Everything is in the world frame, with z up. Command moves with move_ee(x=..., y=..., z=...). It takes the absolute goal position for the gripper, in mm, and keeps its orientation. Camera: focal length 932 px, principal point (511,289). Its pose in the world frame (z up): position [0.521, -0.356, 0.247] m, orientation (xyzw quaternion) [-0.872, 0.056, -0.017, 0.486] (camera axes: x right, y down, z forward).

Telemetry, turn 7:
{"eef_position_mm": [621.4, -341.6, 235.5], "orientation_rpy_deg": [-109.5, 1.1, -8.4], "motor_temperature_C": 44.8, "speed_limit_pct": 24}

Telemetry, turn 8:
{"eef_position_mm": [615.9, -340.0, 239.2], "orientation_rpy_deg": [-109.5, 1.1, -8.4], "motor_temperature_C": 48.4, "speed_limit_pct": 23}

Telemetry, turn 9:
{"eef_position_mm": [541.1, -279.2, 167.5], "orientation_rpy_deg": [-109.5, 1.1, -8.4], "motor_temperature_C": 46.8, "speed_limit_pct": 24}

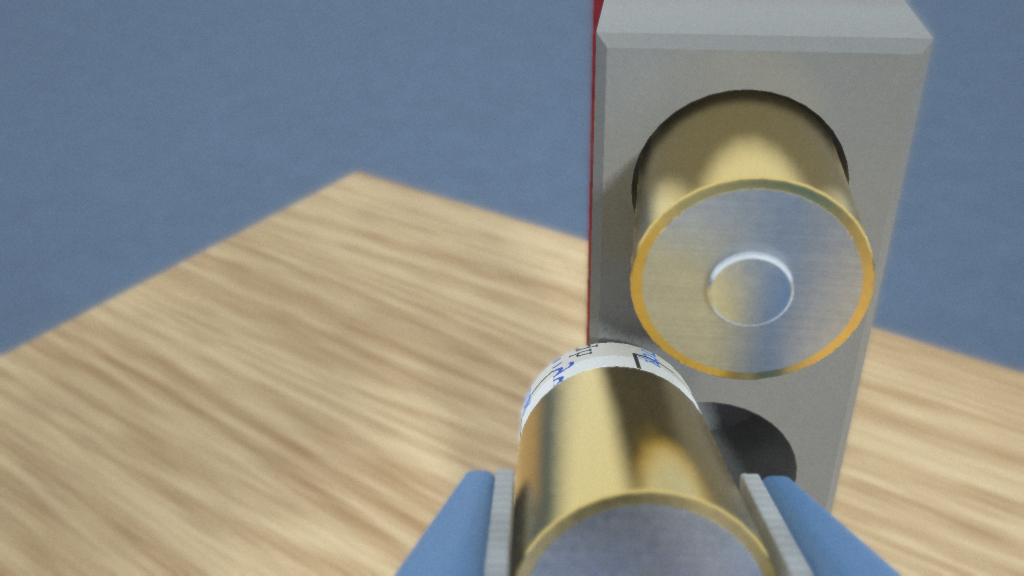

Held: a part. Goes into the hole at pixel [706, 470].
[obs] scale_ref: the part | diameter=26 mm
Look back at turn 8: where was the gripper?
[615.9, -340.0, 239.2]

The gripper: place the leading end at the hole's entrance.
move_ee(x=557.8, y=-276.0, z=153.9)

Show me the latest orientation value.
[-109.5, 1.1, -8.4]
